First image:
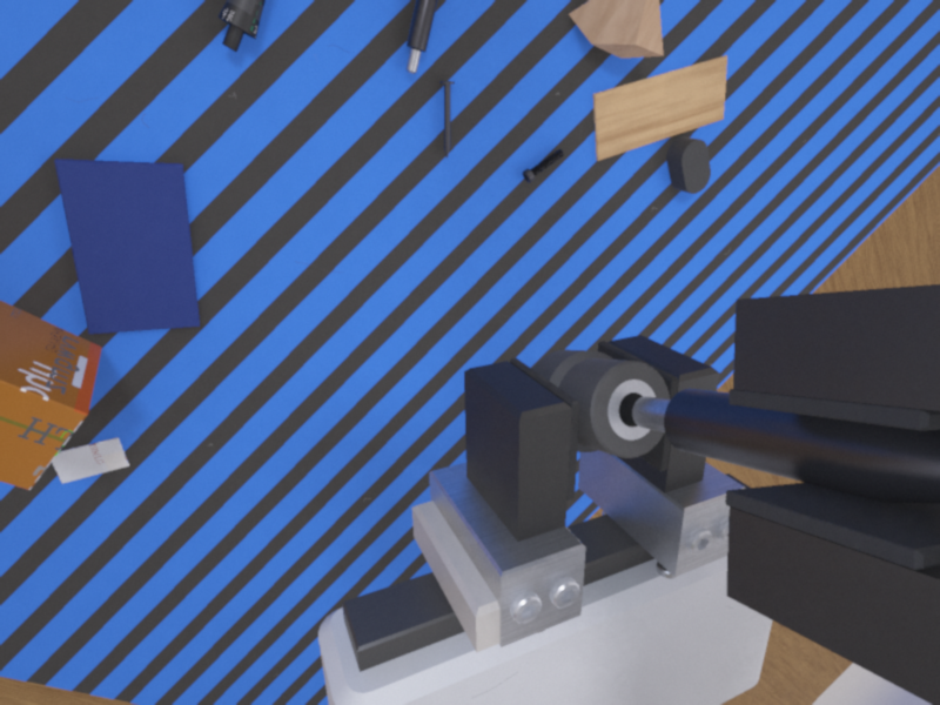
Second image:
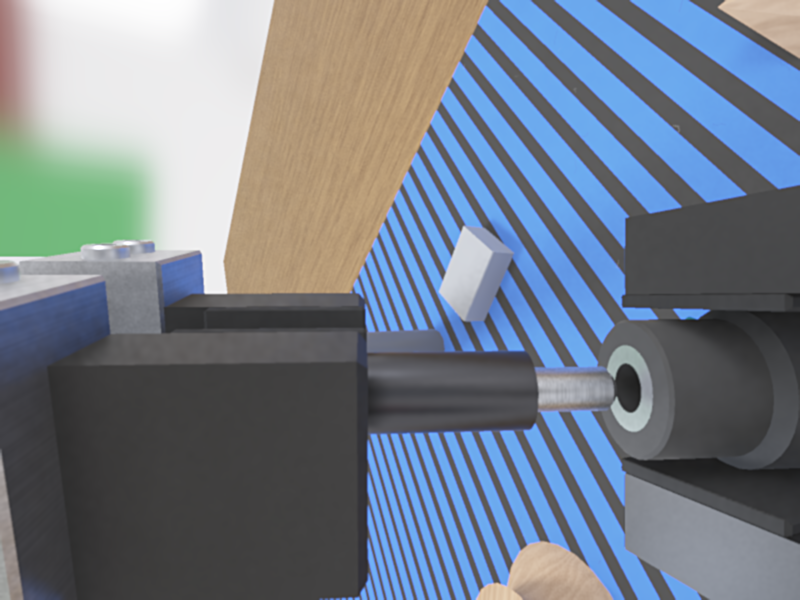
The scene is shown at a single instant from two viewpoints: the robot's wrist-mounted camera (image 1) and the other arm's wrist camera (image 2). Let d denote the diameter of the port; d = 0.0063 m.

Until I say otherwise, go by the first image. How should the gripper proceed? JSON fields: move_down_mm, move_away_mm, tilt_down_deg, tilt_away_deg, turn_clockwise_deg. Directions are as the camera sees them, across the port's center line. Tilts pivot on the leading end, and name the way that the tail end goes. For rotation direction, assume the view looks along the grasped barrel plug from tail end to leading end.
{"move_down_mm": 0.0, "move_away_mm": 0.0, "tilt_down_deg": 0, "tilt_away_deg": 0, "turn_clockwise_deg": 0}

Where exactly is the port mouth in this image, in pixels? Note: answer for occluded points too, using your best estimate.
(633, 409)

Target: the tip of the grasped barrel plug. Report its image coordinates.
(642, 411)

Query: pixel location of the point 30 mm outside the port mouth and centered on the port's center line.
(782, 437)

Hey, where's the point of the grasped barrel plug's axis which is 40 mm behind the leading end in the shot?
(884, 456)

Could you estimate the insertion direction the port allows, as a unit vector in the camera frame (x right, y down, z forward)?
[-0.38, -0.03, 0.92]

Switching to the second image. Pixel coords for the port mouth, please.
(627, 387)

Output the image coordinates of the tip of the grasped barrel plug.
(608, 388)

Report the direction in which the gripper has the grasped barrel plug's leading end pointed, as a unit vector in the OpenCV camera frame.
[1.00, 0.00, 0.08]

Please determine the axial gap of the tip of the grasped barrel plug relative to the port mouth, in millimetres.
2.5 mm

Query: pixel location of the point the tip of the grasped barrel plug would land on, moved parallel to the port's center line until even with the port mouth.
(627, 387)

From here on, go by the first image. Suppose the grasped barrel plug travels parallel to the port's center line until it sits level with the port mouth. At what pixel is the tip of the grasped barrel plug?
(633, 409)

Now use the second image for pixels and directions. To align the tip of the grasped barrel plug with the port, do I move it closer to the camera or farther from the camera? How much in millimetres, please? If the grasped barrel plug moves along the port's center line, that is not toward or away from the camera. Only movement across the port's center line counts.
0.0 mm

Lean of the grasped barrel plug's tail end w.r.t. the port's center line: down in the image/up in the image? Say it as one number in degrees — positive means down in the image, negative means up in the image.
0
